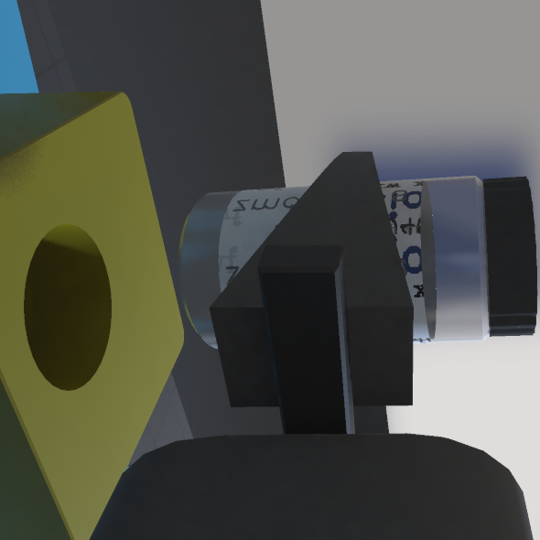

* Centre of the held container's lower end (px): (215, 270)
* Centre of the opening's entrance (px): (74, 306)
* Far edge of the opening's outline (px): (111, 303)
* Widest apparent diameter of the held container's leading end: 142 px
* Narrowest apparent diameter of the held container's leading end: 65 px
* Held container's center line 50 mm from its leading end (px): (377, 263)
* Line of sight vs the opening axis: 63 degrees
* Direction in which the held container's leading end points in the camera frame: [-0.99, 0.05, 0.12]
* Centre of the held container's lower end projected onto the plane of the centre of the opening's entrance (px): (77, 276)
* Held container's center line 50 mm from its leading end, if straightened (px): (380, 264)

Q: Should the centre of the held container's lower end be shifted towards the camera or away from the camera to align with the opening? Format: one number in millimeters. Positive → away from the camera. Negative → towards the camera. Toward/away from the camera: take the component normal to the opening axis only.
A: -2.5

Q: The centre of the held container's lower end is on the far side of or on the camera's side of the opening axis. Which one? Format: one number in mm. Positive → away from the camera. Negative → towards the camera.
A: 2.5

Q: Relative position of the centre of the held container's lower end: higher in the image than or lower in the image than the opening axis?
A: Higher

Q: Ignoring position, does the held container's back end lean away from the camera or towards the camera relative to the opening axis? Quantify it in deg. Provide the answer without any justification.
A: Towards, 10 degrees

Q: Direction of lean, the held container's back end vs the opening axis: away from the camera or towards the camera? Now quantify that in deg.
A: Towards, 10 degrees
